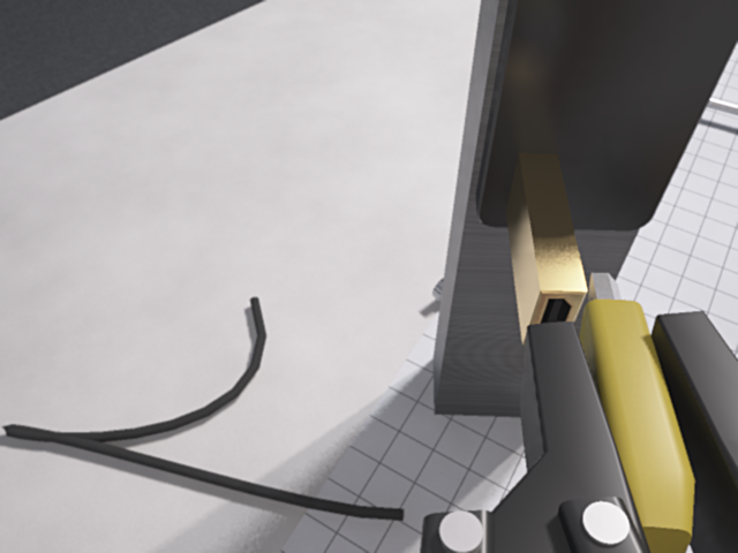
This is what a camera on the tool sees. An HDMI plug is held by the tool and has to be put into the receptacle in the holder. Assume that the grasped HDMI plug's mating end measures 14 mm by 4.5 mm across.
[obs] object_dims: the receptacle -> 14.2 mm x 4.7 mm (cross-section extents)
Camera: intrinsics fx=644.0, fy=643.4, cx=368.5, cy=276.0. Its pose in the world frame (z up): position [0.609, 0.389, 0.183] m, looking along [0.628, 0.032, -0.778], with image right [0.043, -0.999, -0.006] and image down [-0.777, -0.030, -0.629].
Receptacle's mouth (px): (553, 321)
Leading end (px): (599, 304)
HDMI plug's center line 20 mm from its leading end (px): (616, 386)
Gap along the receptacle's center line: 2.1 mm
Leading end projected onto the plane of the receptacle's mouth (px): (597, 295)

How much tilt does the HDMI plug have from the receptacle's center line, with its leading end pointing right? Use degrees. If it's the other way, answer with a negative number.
1

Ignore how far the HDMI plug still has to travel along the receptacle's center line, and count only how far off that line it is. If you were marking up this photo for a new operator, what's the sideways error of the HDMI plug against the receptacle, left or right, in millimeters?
Right, 8.4 mm

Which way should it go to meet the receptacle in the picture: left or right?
Left

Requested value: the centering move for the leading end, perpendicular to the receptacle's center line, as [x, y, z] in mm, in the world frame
[0.0, 6.0, -8.3]

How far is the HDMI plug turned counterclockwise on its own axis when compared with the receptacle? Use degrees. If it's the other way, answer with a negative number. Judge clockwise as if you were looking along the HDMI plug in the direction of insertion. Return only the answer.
5

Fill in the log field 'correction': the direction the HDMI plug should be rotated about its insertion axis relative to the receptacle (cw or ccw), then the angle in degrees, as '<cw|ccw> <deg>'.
cw 5

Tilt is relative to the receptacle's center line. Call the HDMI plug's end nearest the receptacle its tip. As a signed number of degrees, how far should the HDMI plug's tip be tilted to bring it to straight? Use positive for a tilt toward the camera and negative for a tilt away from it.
+16°

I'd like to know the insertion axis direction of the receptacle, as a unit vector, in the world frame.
[1.00, 0.00, 0.00]

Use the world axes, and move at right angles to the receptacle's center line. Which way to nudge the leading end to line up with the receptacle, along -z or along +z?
-z

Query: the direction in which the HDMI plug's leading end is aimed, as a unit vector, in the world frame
[0.96, -0.11, -0.26]

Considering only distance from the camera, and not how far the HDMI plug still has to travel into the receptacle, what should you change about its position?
Move it farther from the camera

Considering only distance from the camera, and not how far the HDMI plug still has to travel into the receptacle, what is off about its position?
It is too close to the camera
